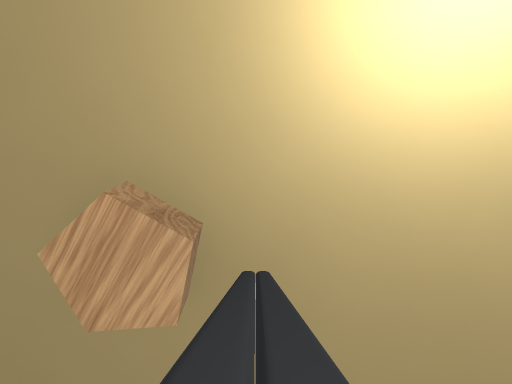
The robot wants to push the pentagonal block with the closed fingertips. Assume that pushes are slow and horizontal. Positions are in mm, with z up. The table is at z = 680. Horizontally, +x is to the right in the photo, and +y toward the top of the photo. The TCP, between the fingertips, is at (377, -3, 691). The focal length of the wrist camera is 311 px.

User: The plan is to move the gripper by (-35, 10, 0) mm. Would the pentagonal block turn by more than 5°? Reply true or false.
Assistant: true

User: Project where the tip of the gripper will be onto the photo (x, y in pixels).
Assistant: (152, 254)
